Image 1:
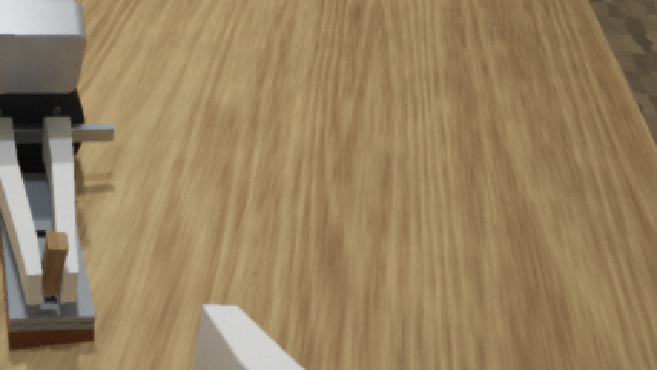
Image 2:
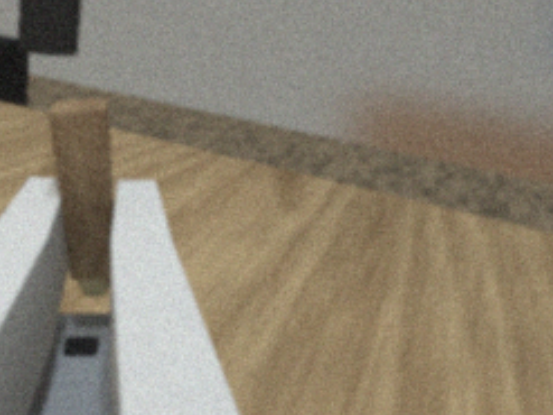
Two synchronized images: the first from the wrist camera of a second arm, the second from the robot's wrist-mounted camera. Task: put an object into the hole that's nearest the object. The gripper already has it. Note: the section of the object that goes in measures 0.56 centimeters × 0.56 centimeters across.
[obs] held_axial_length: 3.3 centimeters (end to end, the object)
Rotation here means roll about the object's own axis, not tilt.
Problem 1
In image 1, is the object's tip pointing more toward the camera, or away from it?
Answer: Away
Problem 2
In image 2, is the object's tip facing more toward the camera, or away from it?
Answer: Away
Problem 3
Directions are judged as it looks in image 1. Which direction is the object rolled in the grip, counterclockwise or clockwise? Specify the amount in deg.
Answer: 0.1 deg clockwise
